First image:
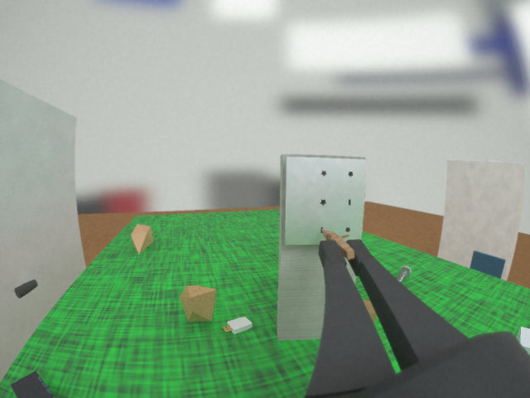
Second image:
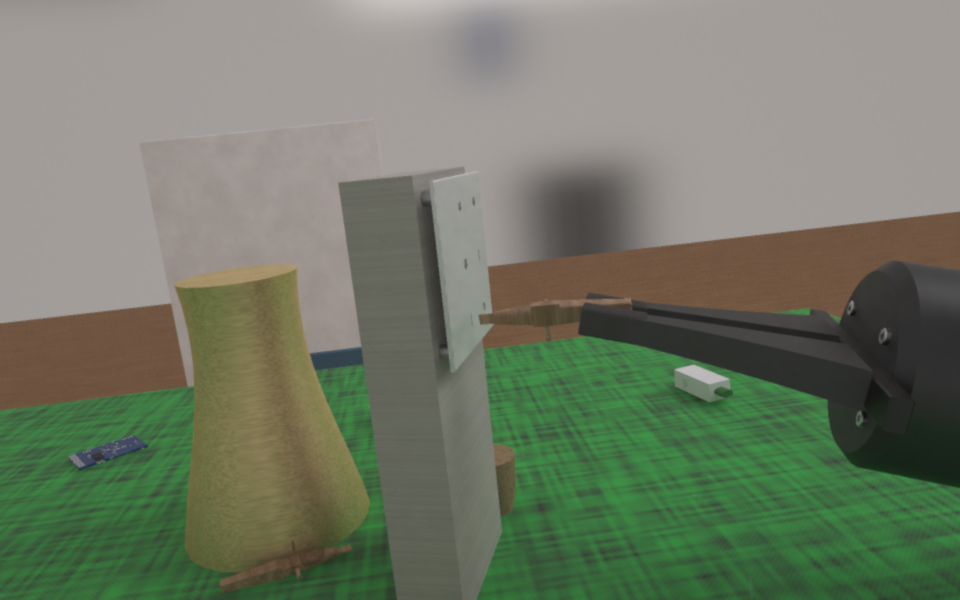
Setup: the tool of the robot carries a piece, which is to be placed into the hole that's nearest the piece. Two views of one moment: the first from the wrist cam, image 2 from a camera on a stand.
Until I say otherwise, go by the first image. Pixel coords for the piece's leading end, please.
(322, 231)
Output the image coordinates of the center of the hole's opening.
(321, 230)
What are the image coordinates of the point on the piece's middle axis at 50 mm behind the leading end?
(348, 252)
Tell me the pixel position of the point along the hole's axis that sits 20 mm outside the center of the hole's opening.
(329, 238)
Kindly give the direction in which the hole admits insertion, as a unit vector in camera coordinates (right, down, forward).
[0.01, -0.12, 0.99]
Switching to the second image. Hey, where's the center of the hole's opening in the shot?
(471, 319)
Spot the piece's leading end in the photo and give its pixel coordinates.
(479, 319)
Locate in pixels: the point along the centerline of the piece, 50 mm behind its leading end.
(622, 306)
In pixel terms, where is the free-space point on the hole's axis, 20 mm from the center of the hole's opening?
(526, 317)
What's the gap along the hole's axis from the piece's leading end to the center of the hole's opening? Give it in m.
0.003 m
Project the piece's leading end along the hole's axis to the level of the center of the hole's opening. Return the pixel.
(471, 319)
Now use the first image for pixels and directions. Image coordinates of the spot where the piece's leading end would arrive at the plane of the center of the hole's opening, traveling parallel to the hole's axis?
(321, 230)
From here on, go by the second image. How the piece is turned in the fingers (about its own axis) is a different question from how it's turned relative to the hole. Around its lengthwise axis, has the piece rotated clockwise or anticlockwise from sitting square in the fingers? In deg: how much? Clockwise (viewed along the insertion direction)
Can't tell exactly from this view: probably between 0° and 42° anticlockwise. I'd look again from closer, or from another side.
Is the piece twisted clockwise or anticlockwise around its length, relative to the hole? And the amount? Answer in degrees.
Hard to tell from this view: somewhere between 14° clockwise and 28° anticlockwise. A closer look or another angle would help.
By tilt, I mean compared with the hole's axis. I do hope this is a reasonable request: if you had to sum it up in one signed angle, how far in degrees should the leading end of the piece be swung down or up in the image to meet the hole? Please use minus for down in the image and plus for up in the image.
+3°
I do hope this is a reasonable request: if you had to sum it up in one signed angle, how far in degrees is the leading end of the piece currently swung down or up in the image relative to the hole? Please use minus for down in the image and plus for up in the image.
-3°
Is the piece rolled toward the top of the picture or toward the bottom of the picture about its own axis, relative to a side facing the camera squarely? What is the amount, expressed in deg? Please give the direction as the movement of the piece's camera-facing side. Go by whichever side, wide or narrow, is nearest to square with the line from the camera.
Hard to tell from this view: probably between 1° up and 41° down. I'd look again from closer, or from another side.
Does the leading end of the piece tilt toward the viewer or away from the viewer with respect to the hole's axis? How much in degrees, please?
Toward, 1°
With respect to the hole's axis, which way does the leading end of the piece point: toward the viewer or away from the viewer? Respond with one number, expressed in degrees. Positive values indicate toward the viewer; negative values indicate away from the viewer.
+1
